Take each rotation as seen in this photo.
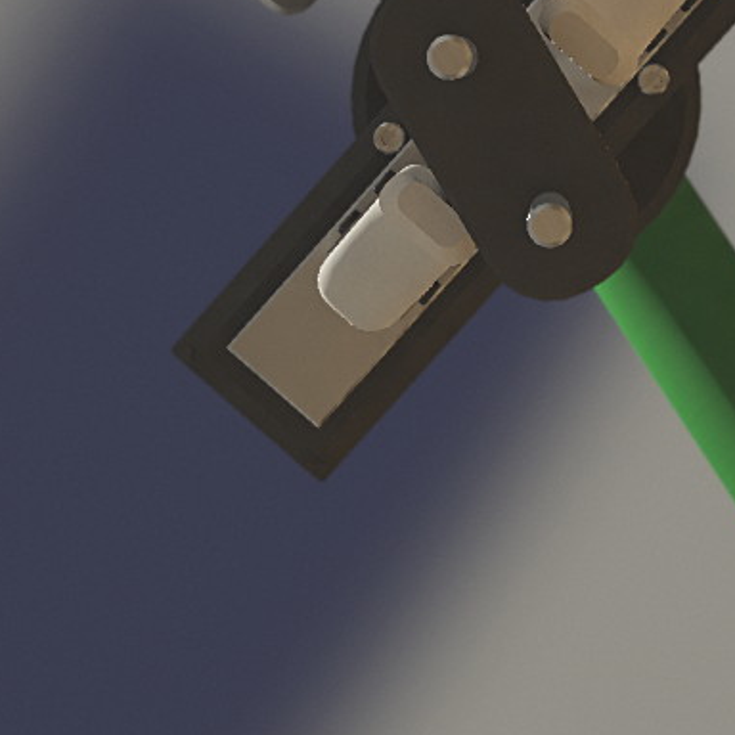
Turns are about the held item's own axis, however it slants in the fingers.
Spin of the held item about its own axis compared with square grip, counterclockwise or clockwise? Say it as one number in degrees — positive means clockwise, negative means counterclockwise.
17
